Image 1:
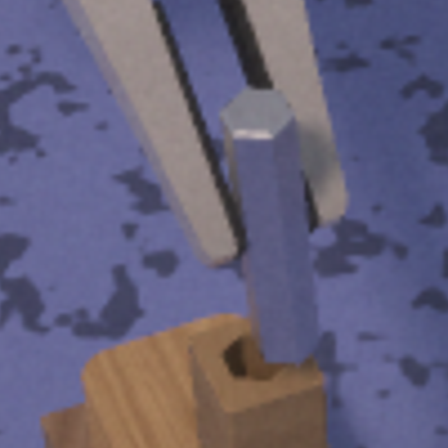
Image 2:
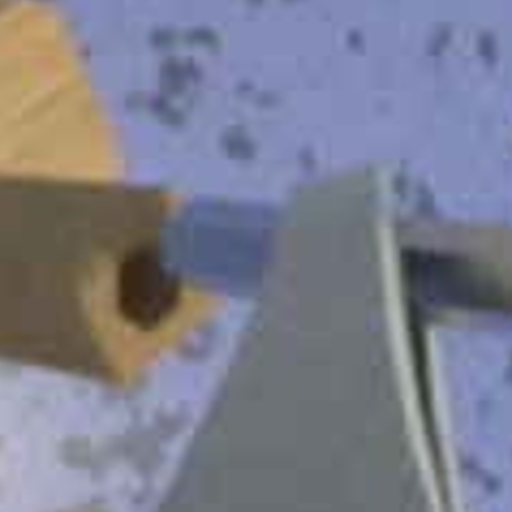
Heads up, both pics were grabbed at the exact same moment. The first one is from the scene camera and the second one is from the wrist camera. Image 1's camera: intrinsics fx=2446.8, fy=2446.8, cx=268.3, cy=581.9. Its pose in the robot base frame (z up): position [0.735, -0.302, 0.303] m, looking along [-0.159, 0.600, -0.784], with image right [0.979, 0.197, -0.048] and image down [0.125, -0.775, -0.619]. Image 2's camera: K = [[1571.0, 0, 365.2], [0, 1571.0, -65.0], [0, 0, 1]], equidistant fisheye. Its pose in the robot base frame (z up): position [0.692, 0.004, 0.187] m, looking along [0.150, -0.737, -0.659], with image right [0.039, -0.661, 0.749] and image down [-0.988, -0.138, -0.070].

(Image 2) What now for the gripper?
Swing the held piece's back end 4 degrees nearer to the camera, pivoting on its tip. Shift the held piece 4 mm toward the bottom of the picture. Then push it straight in.
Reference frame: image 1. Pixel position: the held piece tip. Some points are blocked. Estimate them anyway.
(286, 341)
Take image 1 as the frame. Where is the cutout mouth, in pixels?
(255, 356)
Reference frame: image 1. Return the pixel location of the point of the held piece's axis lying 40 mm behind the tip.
(257, 112)
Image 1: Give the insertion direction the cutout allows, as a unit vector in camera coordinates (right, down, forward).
[0.05, 0.62, 0.78]
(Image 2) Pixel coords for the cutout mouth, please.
(148, 286)
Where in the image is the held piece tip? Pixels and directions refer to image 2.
(188, 242)
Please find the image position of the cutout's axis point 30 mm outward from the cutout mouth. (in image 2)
(395, 318)
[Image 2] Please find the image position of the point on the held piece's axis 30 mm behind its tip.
(462, 275)
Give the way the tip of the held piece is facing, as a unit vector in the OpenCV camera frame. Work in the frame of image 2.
[-0.79, 0.03, 0.61]
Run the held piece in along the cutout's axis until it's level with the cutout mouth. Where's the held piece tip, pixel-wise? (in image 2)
(157, 239)
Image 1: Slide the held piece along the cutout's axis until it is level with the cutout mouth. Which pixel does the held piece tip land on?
(288, 365)
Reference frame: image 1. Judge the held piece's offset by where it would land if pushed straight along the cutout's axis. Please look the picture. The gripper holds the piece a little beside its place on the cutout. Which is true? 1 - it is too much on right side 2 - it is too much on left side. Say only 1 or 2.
1
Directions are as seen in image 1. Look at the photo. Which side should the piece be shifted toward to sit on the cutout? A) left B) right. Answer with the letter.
A
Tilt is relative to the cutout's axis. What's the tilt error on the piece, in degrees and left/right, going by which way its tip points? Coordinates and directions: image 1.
2° right
